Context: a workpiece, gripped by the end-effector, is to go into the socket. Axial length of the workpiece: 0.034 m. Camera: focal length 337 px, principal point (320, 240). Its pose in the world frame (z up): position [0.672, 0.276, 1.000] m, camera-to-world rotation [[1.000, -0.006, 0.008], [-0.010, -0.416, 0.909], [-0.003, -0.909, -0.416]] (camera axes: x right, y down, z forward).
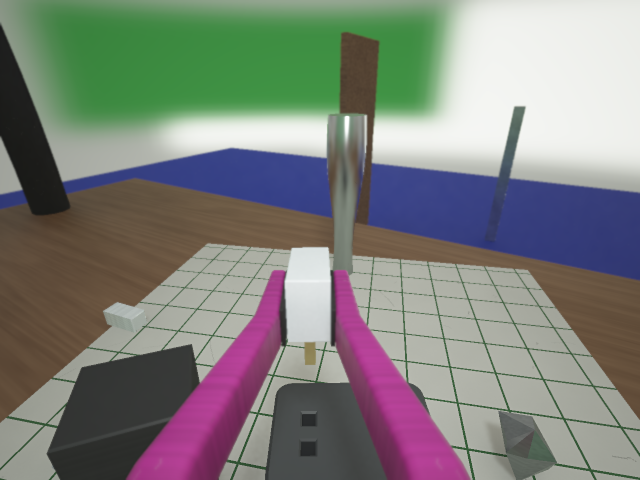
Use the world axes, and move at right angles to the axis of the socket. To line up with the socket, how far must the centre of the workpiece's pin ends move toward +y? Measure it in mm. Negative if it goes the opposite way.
-3.7
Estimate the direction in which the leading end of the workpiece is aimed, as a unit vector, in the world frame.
[0.00, -0.06, -1.00]
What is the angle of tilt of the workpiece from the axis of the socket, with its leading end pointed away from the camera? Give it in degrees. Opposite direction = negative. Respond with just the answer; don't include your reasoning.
-3
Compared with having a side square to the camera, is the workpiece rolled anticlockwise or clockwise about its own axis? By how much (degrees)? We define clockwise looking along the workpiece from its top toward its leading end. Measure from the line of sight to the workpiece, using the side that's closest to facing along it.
clockwise, 2 deg
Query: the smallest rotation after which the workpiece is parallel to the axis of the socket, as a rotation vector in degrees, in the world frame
[3, 0, 0]
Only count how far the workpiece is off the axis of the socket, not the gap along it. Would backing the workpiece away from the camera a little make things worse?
Yes
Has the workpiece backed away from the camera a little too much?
Yes
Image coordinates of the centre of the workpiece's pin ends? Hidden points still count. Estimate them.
(310, 349)
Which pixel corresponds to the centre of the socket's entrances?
(308, 432)
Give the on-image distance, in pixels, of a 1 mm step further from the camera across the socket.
2.4
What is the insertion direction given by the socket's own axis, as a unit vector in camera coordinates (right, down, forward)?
[0.00, 0.91, 0.42]
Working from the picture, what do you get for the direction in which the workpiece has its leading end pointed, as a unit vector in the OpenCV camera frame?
[0.01, 0.93, 0.36]
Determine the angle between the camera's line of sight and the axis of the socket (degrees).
36 deg
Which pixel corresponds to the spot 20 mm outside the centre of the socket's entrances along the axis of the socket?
(307, 395)
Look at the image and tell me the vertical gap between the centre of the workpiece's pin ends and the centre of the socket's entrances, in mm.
38.6 mm
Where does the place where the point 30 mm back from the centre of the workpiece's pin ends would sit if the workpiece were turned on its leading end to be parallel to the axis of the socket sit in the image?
(309, 276)
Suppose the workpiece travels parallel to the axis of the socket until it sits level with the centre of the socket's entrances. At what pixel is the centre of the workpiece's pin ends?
(312, 423)
